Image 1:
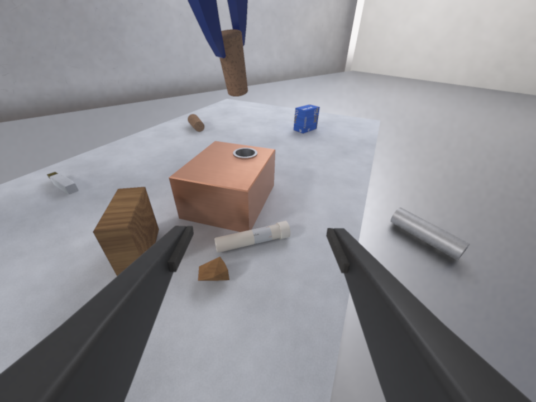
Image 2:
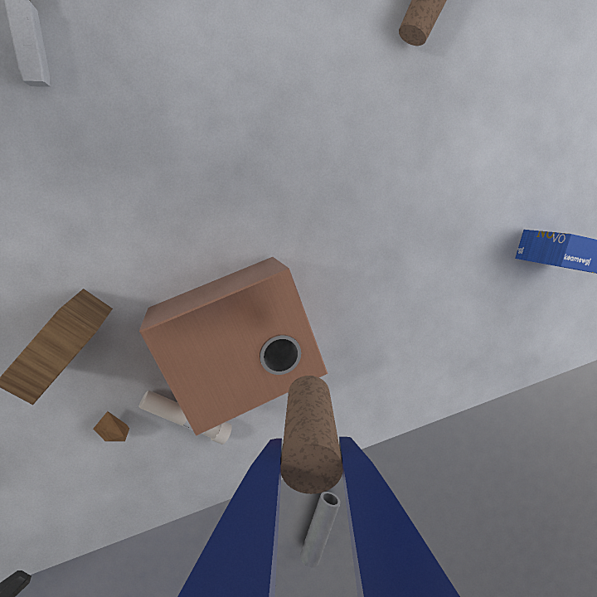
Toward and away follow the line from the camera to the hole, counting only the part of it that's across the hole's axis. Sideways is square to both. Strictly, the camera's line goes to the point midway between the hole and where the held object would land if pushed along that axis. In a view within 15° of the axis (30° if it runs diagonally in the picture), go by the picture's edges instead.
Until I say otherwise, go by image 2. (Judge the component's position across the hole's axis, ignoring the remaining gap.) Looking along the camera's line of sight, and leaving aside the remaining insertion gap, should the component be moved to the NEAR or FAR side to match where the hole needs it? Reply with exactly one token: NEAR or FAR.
FAR
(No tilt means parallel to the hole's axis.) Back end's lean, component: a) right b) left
b
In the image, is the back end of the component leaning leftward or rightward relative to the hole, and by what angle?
Leftward, 16°
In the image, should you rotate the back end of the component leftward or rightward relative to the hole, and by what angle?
Rightward, 16°
